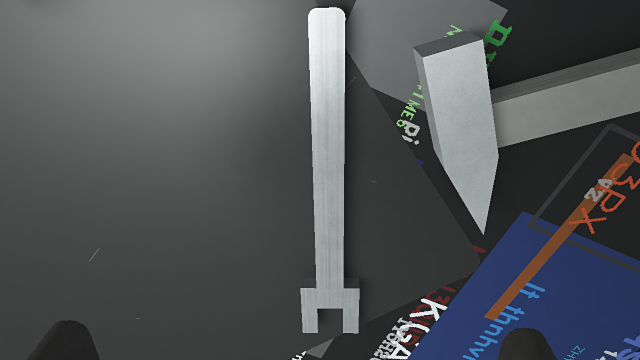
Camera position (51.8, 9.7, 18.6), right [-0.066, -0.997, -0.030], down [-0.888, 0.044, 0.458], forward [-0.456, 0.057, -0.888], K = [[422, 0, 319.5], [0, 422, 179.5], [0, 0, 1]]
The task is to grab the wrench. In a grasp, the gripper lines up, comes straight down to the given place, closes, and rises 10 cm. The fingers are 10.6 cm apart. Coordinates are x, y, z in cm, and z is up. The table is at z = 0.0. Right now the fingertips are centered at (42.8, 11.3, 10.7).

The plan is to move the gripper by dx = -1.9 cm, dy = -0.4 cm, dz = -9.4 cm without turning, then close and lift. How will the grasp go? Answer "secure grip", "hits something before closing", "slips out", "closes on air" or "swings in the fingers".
closes on air

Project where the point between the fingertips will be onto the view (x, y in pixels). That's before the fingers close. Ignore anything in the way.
(323, 217)

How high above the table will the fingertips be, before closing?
1.3 cm
